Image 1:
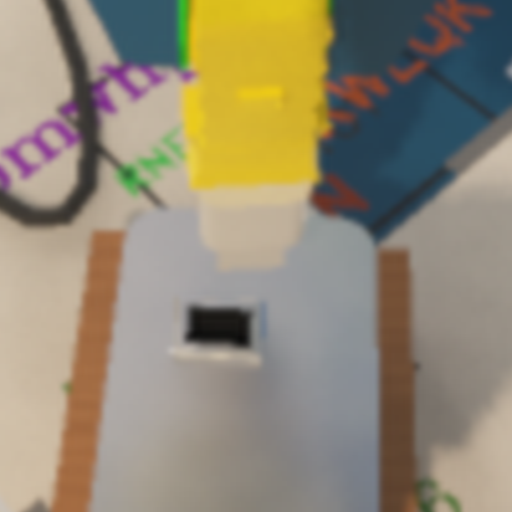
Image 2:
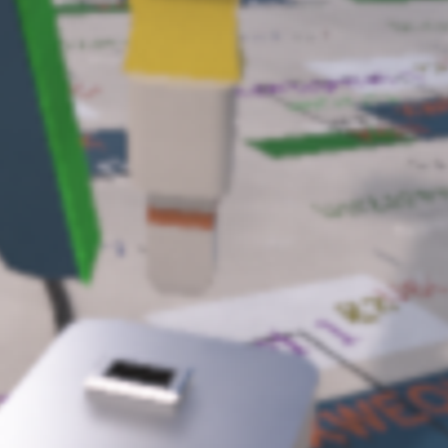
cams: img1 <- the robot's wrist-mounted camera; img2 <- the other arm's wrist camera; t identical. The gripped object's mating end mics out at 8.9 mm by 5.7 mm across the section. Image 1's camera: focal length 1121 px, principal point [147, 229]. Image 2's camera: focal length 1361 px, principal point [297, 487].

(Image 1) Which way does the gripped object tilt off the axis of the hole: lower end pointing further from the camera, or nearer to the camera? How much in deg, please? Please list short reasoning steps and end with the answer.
If it were straight, the gripped object would be seen about 31° from end-on
It's seen about 19° from end-on
Its upper end leans 31 - 19 = 12° nearer to the camera, so its lower end points further from the camera
Answer: further, 12°
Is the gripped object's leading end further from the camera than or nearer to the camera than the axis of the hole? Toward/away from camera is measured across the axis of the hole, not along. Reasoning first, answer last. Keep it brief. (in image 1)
Image 1: lower end at [248, 256], hole at [218, 326]
Image 2: lower end at [181, 288], hole at [140, 373]
Let g be the gap along the axis, d the offset away from image 1's camera, and s the offset to the right in image 1
s ≈ 3.8 mm
In image 1 it looks 10.0 mm out along the axis: 0.45 g + 0.89 d - 0.02 s = 10.0
In image 2 it looks 12.3 mm out along the axis: 0.89 g + 0.44 d - 0.1 s = 12.3
Solving: g = 11.5 mm, d = 5.5 mm
Answer: further
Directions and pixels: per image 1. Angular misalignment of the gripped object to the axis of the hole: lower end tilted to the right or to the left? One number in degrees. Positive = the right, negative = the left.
+1
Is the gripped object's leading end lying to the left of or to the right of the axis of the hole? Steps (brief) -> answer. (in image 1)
Lower end at [248, 256], hole at [218, 326]
Gap along the axis ≈ 11.5 mm
Pushed straight in, it lands at [246, 295]
Its miss has a component of 25.7 px to the right
Scale that way ≈ 6.75 px/mm
Offset = 25.7 / 6.75 = 3.8 mm
Answer: right
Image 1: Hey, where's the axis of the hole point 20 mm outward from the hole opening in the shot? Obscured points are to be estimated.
[220, 257]
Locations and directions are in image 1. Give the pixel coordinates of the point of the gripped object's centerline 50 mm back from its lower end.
[254, 90]
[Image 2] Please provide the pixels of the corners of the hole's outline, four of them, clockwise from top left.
[113, 358], [179, 370], [167, 389], [100, 377]
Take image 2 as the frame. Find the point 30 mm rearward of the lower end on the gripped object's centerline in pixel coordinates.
[184, 86]
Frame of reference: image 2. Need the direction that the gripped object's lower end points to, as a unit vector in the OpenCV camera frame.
[-0.07, 0.74, 0.67]
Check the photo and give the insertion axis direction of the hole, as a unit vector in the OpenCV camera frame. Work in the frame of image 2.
[-0.12, 0.85, 0.52]
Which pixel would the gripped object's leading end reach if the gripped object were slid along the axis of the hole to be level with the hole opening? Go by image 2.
[175, 362]
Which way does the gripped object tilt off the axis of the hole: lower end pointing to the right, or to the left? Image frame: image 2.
right
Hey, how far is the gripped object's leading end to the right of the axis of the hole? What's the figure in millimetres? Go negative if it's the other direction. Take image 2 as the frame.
+4.9
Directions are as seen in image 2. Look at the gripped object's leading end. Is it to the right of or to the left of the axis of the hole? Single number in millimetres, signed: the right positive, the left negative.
+4.9
